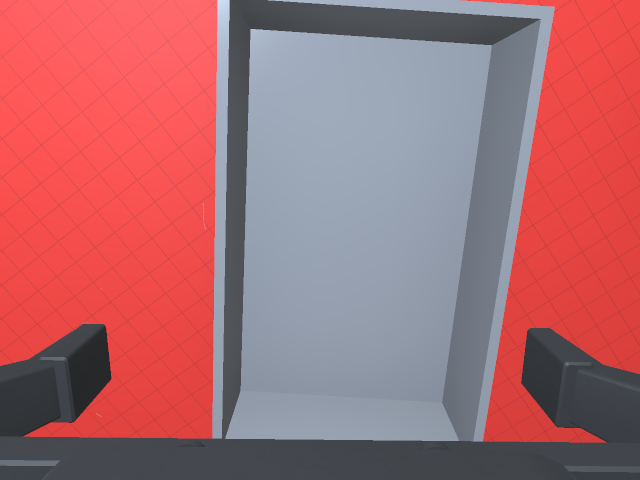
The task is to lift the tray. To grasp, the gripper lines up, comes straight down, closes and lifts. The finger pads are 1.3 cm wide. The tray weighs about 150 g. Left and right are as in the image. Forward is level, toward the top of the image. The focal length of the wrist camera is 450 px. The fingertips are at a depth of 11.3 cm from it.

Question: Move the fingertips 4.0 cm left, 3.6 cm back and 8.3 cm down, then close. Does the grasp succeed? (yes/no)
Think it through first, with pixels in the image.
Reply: Open fingertips: (113, 340) and (345, 342)
Their height above the table: 2.6 cm
Way in: clear.
The fingers overlap it by 2.2 cm from their tips.
Width at the pads: 0.4 cm
Once gripped, the pads press on it head-on.
Weight: about 150 g
Center of mass: (357, 239), 7.3 cm horizontally from the middle of where it's gripped
The pads can hold that.
Answer: yes

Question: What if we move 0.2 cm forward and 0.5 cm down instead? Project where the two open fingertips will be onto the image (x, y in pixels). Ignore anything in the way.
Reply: (116, 335) and (516, 338)
